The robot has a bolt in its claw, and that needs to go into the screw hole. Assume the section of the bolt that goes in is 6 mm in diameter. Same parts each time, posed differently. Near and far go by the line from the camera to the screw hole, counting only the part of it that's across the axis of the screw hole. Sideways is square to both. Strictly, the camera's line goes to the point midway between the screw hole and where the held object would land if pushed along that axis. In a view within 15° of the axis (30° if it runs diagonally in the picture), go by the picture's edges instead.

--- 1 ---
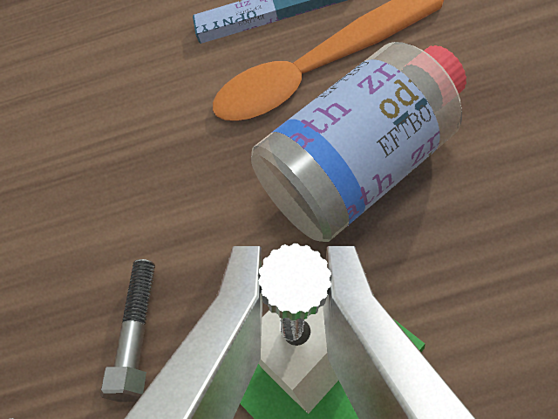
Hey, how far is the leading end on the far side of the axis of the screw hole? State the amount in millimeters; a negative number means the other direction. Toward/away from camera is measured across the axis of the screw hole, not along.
0.9
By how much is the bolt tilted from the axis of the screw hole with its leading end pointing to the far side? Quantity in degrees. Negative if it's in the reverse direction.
10
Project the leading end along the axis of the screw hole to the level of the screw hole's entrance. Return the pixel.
[292, 331]
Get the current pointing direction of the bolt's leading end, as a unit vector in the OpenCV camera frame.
[0.01, 0.44, 0.90]

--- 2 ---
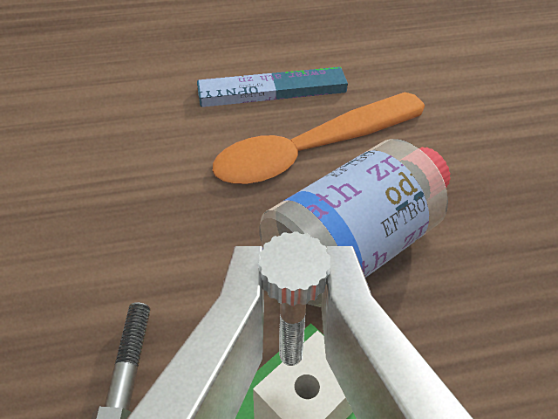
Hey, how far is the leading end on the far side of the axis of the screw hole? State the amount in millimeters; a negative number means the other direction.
-1.2
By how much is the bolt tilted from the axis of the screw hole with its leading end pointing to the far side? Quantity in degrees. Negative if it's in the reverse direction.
-1
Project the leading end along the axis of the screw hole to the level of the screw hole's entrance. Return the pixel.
[288, 388]
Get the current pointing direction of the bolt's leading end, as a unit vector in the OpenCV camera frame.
[0.00, 0.66, 0.76]

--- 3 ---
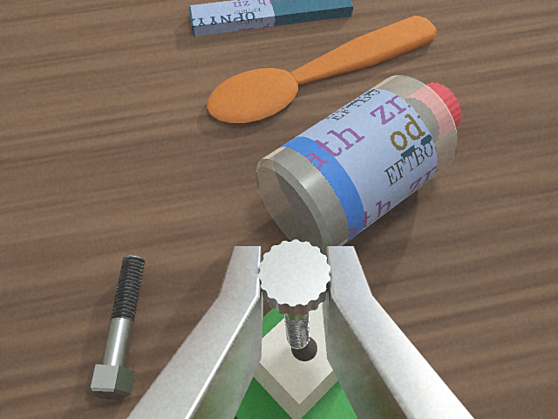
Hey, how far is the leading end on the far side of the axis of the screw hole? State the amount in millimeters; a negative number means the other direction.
-0.6
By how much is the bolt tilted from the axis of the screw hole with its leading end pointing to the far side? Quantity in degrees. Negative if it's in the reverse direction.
0
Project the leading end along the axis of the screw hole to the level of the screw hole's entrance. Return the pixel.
[296, 349]
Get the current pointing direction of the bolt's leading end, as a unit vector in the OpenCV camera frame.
[0.05, 0.51, 0.86]

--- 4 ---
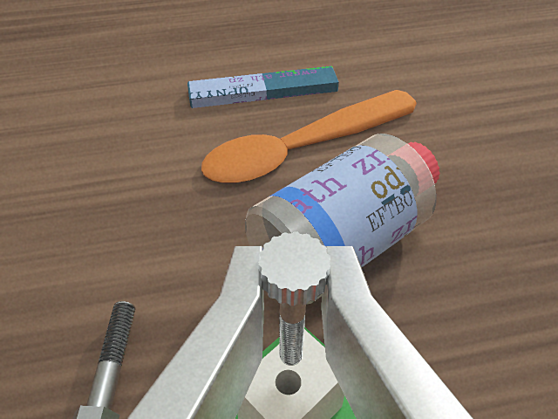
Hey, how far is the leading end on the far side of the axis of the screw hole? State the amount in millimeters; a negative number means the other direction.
-0.4
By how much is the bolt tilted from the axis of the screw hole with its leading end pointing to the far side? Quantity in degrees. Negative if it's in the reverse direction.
0
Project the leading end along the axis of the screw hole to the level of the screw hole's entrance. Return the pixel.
[289, 383]
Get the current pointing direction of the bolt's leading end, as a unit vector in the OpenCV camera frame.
[0.00, 0.65, 0.76]

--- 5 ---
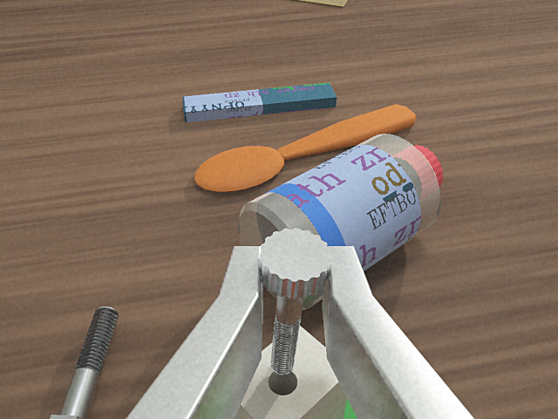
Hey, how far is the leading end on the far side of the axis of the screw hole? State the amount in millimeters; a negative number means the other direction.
3.3
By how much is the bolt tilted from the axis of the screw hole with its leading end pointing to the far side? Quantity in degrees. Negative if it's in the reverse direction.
0
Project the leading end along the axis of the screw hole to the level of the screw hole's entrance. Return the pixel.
[282, 369]
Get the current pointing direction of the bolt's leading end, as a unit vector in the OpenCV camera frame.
[-0.06, 0.73, 0.68]

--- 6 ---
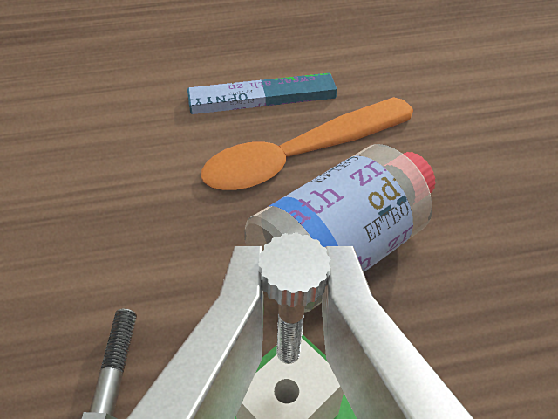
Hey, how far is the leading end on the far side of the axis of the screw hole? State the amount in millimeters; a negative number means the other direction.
0.5
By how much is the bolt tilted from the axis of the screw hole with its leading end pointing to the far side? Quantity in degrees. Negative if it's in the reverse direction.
1
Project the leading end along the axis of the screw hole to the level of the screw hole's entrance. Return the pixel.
[286, 389]
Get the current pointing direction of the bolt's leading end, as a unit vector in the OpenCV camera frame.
[-0.02, 0.64, 0.77]

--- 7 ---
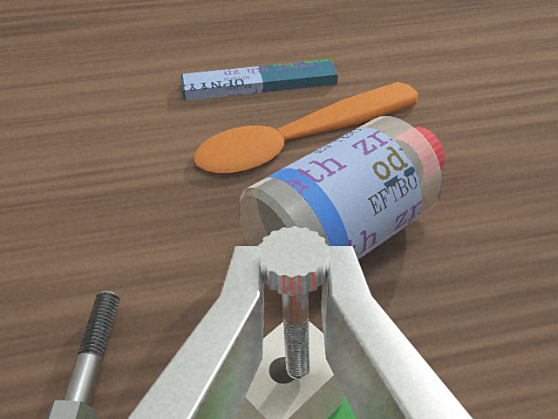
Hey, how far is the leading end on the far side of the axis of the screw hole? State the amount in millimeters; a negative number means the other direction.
-0.6
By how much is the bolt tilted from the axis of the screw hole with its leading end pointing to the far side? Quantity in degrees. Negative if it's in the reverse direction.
-6
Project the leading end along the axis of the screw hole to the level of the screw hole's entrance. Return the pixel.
[297, 372]
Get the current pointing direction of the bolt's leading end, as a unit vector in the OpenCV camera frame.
[0.05, 0.76, 0.65]

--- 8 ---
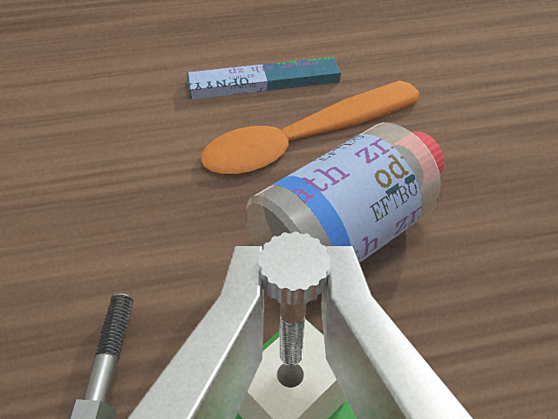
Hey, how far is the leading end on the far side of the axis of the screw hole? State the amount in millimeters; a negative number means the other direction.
0.0
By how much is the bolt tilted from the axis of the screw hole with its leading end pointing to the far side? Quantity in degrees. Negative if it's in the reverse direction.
0
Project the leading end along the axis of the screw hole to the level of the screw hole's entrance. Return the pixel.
[290, 374]
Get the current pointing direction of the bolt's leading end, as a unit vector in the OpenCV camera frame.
[0.00, 0.66, 0.76]
